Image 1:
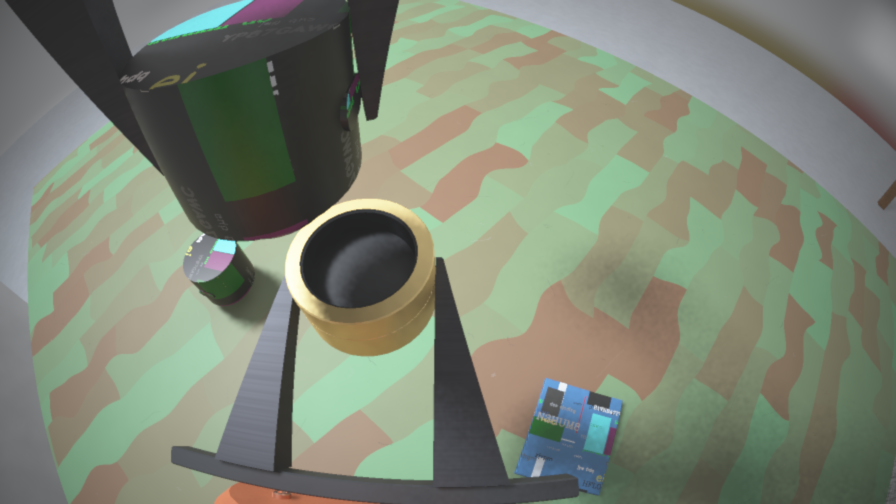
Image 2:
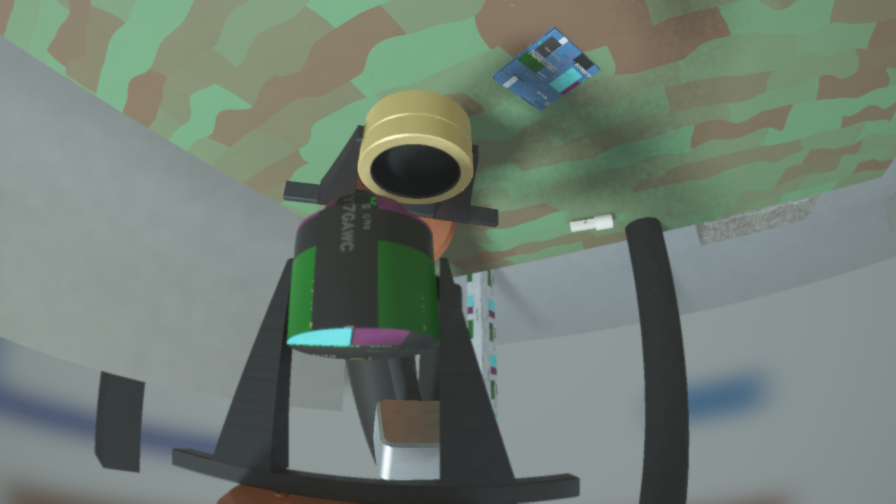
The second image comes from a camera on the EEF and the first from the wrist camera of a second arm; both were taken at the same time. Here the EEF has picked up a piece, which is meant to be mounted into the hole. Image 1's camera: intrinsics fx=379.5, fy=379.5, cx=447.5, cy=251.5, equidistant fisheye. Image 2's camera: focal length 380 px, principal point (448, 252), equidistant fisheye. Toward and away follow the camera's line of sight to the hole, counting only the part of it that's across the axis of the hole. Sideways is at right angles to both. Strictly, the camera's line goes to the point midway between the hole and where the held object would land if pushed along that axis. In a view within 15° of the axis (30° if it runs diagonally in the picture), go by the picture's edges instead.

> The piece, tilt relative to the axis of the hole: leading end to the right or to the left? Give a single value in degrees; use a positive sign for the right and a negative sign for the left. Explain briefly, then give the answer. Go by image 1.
Leading end at (277, 194)
30 mm back along its center line: (246, 90)
If it were straight, that would be at (236, 93)
The difference has a component of 10.2 px to the right
At about 4.81 px/mm, that's 10.2 / 4.81 = 2.1 mm
Its tail end leans asin(2.1 / 30) = 4° that way, so its leading end points to the left
Answer: -4

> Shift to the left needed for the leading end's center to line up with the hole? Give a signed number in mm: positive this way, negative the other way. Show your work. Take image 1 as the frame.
Leading end at (277, 194), hole at (357, 253)
Gap along the axis ≈ 23.1 mm
Pushed straight in, it lands at (303, 248)
Its miss has a component of 47.6 px to the left
Scale that way ≈ 3.4 px/mm
Offset = 47.6 / 3.4 = 14.0 mm
Answer: -14.0

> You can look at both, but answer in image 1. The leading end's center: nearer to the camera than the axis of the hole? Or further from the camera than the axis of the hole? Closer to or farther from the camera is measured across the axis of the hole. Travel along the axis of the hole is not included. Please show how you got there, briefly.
Image 1: leading end at (277, 194), hole at (357, 253)
Image 2: leading end at (365, 217), hole at (415, 173)
Let g be the gap along the axis, d the offset away from image 1's camera, and s the offset to the right in image 1
s ≈ -14.0 mm
In image 1 it looks 20.8 mm out along the axis: 0.61 g + 0.78 d + 0.08 s = 20.8
In image 2 it looks 15.5 mm out along the axis: 0.8 g - 0.57 d - 0.19 s = 15.5
Solving: g = 23.2 mm, d = 10.0 mm
Answer: further
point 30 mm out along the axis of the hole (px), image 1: (333, 176)
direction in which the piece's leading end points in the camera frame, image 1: [-0.07, 0.61, 0.79]
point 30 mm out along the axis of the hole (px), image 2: (412, 244)
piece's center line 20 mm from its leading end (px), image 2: (363, 271)
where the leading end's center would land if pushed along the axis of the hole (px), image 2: (371, 164)
